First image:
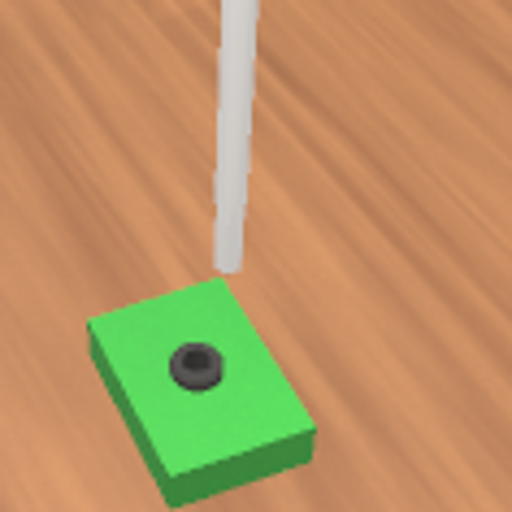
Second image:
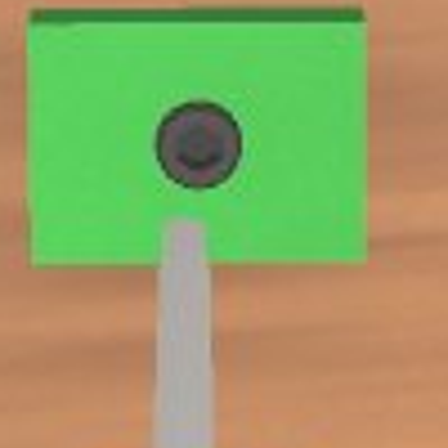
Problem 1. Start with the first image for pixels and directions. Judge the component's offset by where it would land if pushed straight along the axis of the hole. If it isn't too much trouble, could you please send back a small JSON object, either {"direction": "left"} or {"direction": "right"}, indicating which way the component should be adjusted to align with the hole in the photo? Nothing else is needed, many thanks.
{"direction": "left"}
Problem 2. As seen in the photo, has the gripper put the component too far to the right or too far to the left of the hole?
It has put it too far to the right.
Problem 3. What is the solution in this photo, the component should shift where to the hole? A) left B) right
A
